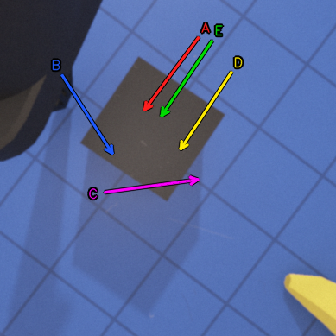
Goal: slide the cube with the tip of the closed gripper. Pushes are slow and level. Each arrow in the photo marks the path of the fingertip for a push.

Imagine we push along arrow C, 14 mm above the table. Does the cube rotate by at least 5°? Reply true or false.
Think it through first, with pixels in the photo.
The push goes from (105, 192) to (197, 179).
In the photo, it goes mostly right.
The center of mass is at (149, 132).
The push's line passes below the center of mass.
Pushing right, below the center of mass, turns it counterclockwise.
Answer: true
